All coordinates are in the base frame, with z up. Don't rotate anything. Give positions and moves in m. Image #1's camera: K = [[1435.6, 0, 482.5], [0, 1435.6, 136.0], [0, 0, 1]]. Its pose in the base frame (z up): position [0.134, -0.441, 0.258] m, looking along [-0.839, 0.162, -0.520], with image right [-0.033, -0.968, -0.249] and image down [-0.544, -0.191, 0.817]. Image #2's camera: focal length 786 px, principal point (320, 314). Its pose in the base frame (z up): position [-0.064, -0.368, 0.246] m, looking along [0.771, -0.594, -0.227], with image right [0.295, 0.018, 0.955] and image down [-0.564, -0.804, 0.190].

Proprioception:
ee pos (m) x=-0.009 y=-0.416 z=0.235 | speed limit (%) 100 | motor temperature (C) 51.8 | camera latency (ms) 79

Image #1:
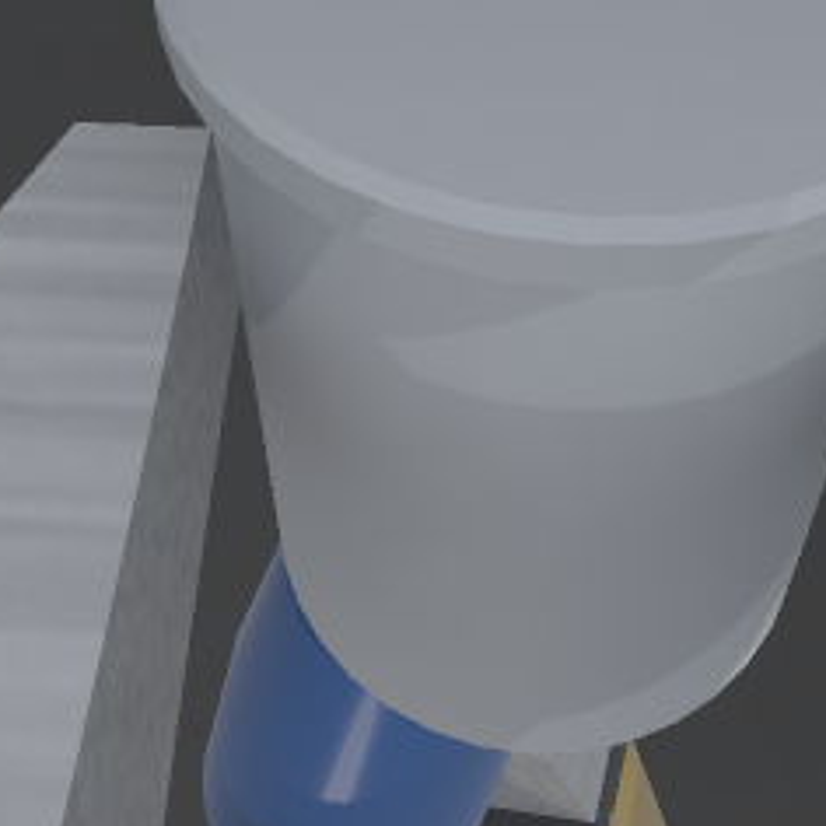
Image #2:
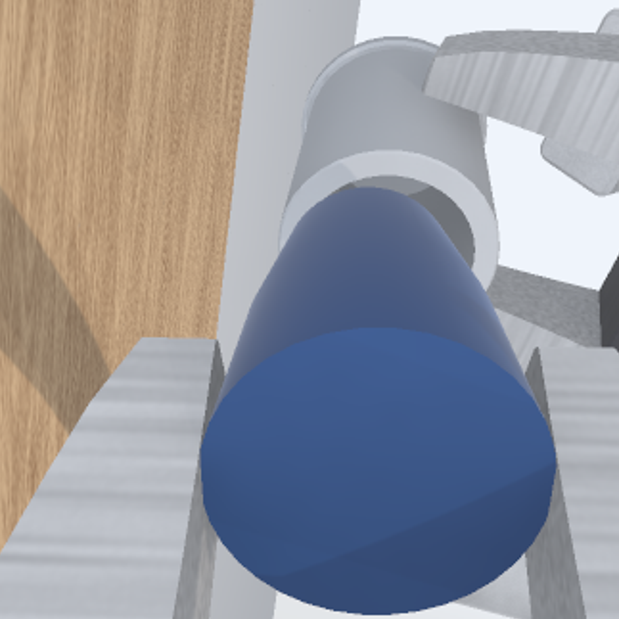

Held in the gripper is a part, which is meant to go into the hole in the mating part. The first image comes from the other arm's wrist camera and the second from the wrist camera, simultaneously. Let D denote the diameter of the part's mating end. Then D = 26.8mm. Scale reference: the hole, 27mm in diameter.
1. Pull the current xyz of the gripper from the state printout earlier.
x=-0.009 y=-0.416 z=0.235
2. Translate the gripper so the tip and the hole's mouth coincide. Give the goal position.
x=0.010 y=-0.425 z=0.234
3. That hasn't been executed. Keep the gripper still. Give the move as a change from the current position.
x=0.000 y=0.000 z=0.000
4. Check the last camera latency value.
79 ms
